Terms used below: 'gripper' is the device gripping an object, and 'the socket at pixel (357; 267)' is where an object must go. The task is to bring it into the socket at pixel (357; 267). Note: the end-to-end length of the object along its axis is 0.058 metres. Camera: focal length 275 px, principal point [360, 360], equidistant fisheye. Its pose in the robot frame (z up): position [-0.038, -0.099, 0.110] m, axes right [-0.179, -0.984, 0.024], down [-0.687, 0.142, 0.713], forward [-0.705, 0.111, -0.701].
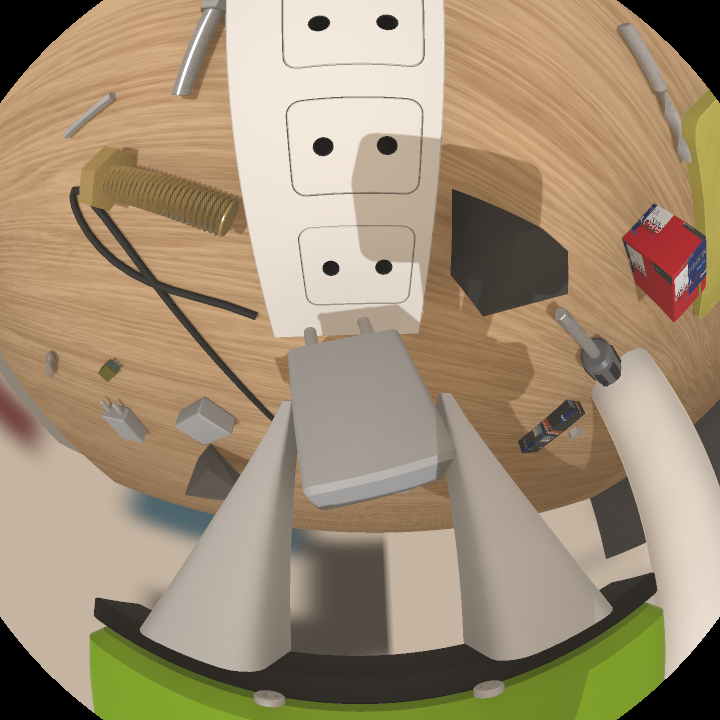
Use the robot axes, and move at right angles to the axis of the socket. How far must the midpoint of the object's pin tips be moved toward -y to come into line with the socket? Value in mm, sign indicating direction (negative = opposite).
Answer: 10.3
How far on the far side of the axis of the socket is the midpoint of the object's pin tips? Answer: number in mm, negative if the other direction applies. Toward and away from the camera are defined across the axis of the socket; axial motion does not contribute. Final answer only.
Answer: 15.7
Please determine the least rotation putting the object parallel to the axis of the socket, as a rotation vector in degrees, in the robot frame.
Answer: [-12, 2, 0]
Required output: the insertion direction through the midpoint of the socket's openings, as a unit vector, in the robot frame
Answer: [0.00, 0.00, -1.00]
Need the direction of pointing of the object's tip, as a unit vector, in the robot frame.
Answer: [0.04, 0.21, -0.98]
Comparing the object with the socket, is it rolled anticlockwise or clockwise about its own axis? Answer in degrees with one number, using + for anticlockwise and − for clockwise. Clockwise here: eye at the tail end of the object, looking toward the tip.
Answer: 2
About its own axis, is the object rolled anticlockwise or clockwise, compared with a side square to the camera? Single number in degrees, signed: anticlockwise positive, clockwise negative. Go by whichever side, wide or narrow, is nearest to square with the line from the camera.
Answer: -6
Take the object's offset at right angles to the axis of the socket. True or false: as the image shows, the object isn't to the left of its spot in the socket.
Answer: False
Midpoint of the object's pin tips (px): [336, 325]
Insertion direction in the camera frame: [-0.02, -0.71, 0.70]
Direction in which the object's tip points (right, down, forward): [-0.23, -0.70, 0.68]
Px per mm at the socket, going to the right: 2.8
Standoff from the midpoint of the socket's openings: 14.3 mm
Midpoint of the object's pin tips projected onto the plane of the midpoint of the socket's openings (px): [338, 303]
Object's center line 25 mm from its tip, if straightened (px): [333, 380]
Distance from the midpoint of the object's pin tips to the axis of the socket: 17.2 mm
